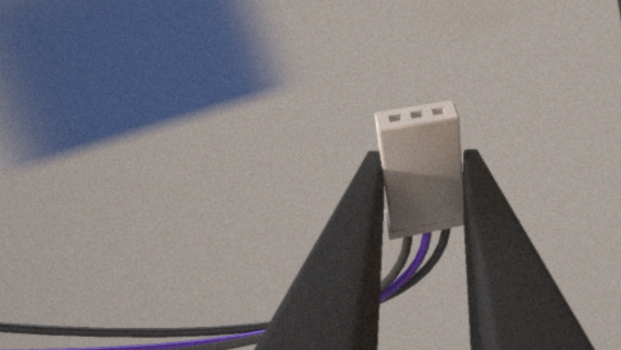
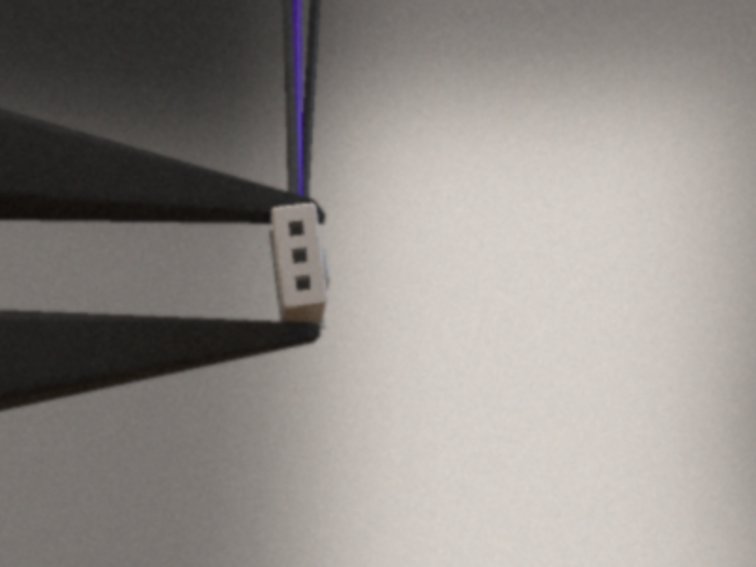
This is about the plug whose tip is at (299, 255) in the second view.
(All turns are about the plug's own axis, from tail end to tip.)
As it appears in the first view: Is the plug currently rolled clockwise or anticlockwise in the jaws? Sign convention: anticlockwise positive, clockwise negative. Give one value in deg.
9.1
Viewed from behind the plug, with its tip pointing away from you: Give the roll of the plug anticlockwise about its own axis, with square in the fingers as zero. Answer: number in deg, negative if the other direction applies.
-9.1
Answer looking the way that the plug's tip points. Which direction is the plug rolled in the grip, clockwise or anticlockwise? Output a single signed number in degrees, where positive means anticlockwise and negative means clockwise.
-9.1
